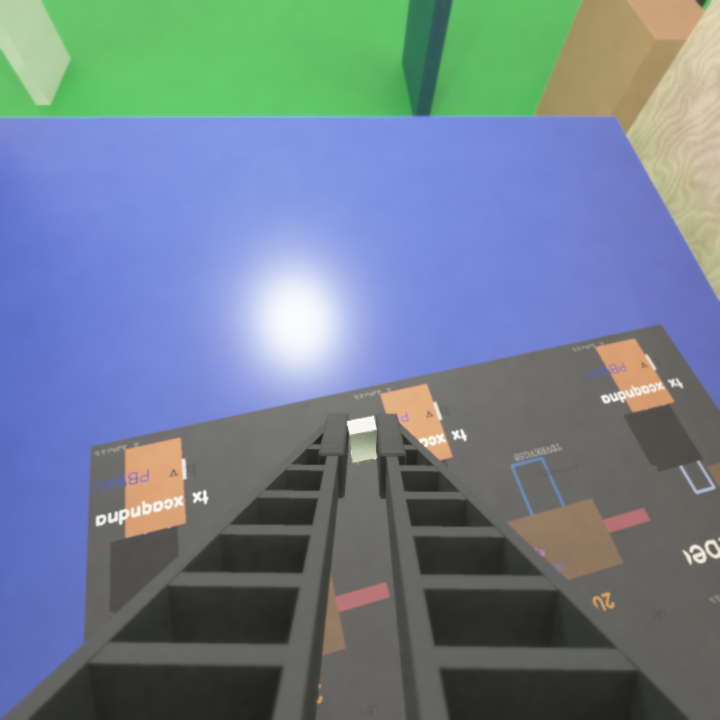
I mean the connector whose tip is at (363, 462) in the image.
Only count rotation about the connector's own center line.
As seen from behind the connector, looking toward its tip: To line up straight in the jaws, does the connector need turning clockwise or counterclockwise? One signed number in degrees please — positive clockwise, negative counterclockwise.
12
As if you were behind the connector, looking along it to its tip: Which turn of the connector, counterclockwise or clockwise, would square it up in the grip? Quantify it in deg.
12° clockwise
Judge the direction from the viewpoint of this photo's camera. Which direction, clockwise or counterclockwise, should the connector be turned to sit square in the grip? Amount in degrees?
12° clockwise
